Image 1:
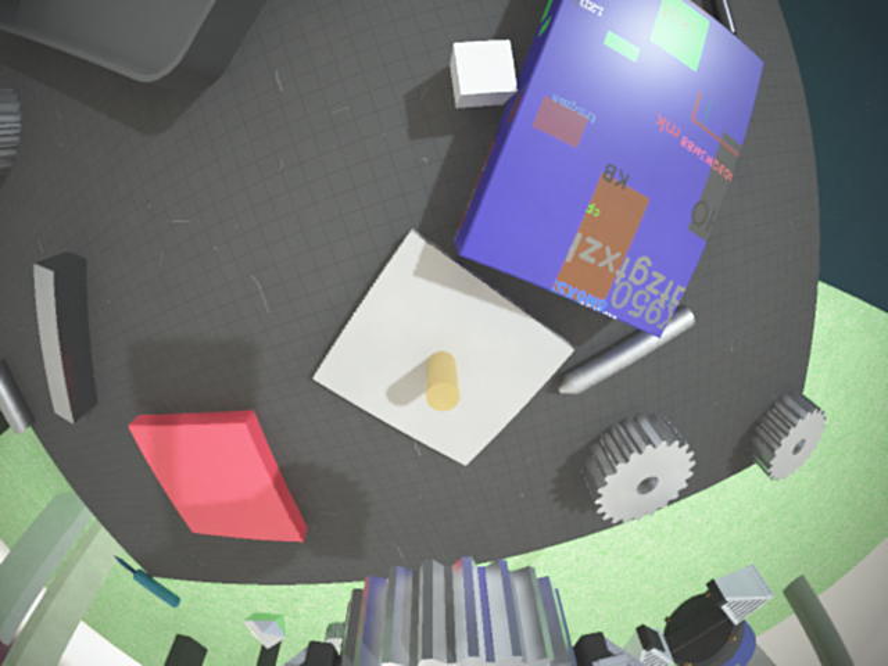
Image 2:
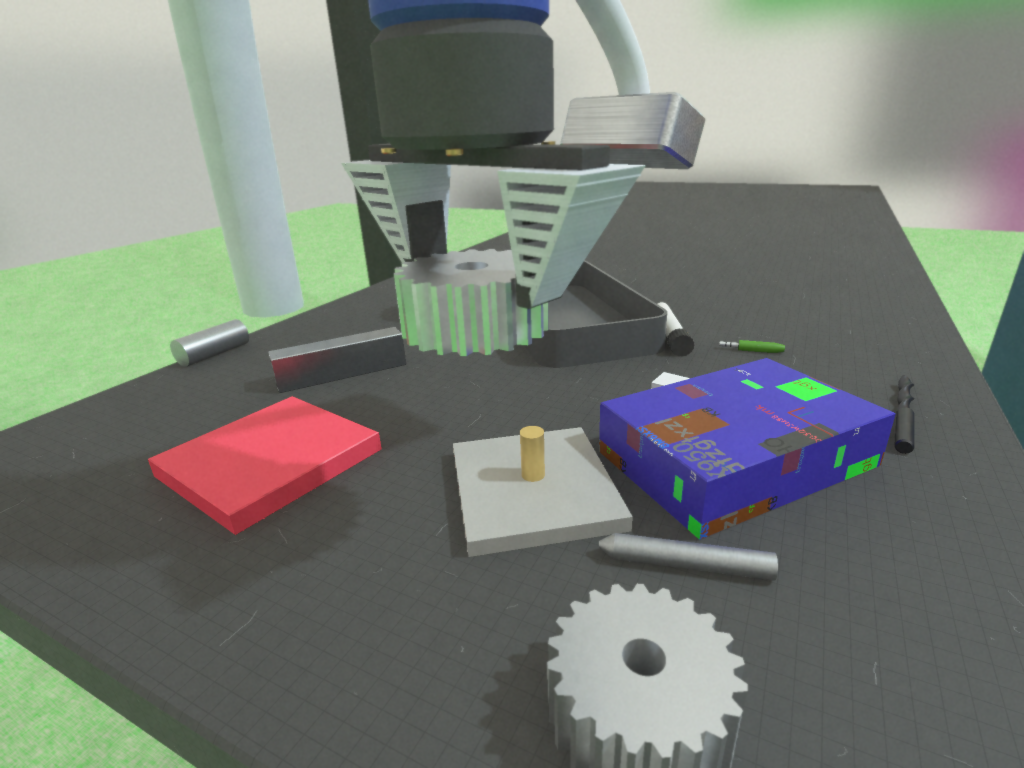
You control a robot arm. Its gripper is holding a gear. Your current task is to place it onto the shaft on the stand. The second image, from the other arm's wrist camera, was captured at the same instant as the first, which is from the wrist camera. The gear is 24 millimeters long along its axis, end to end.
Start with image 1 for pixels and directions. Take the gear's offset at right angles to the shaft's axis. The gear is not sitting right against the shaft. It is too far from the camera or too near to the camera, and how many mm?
Too far from the camera, by 31 mm.
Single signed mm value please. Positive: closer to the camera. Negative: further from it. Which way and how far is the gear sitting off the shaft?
-31
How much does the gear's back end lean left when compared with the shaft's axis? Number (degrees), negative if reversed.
0
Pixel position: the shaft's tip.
(443, 397)
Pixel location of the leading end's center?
(454, 612)
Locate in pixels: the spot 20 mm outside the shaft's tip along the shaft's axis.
(444, 433)
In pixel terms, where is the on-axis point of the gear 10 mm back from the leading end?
(455, 644)
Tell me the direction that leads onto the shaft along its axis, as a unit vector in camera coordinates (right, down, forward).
[0.00, -0.37, 0.93]
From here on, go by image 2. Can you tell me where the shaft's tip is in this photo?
(531, 432)
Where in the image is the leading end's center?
(475, 327)
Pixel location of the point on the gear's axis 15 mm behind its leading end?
(473, 289)
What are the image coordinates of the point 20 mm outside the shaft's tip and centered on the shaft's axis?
(530, 393)
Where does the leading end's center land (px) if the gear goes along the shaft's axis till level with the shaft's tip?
(485, 461)
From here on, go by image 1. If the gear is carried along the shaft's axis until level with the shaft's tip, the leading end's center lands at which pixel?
(447, 466)
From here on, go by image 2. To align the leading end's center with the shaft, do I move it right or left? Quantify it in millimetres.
21 mm right
